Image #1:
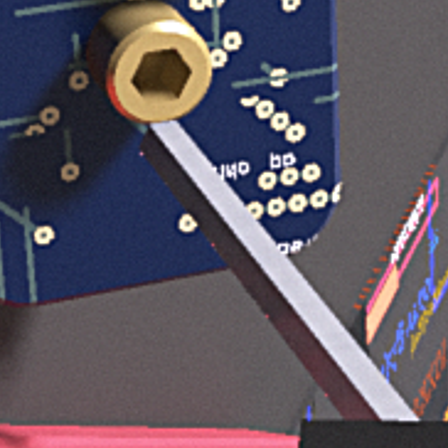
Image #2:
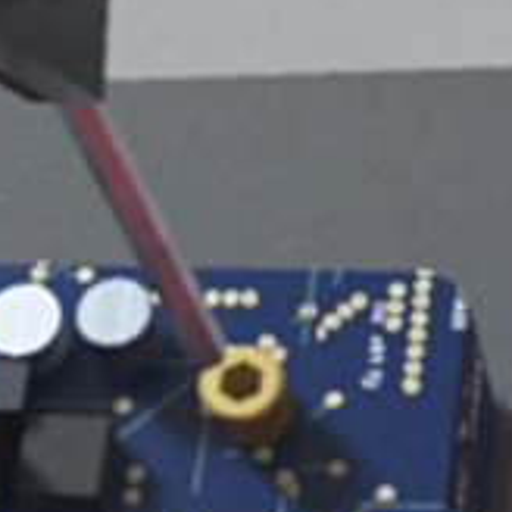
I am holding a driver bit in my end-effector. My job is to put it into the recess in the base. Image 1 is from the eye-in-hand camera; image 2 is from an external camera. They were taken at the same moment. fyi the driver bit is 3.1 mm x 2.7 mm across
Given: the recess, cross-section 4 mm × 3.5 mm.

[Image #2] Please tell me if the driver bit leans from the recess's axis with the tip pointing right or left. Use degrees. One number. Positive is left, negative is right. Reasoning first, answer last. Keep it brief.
Tip at (209,354)
30 mm back along its center line: (106,155)
If it were straight, that would be at (124,142)
The difference has a component of 21.4 px left
At about 14.47 px/mm, that's 21.4 / 14.47 = 1.5 mm
Its rear end leans asin(1.5 / 30) = 3° that way, so its tip points right
Final answer: -3

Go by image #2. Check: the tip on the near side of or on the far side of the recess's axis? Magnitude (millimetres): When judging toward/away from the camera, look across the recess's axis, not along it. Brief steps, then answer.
Image #2: tip at (209,354), recess at (241,381)
Image #1: tip at (163,142), recess at (161,76)
Let g be the gap along the axis, d the offset away from image #2's camera, and s the offset to the right in image #2
s ≈ -1.5 mm
In image #2 it looks 2.8 mm out along the axis: 0.52 g + 0.86 d = 2.8
In image #1 it looks -2.5 mm across the axis (right is positive): 0.99 d - 0.14 s = -2.5
Solving: g = 9.9 mm, d = -2.7 mm
Final answer: Near side, 2.7 mm

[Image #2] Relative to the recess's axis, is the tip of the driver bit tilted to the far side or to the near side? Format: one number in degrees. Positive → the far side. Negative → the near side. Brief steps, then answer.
If it were straight, the driver bit would be seen about 32° from end-on
It's seen about 31° from end-on
Its rear end leans 32 - 31 = 1° to the near side, so its tip points to the far side
Final answer: 1
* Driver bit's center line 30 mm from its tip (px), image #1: (326,351)
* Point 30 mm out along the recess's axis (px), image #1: (334,275)
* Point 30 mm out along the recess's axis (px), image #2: (162,181)
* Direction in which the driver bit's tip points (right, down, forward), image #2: [0.24, 0.51, 0.83]
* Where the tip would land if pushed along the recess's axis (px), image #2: (234,416)
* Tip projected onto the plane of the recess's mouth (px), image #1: (113,82)

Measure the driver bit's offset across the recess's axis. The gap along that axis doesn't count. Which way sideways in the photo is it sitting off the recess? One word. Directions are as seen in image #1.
left

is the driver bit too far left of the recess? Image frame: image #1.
yes
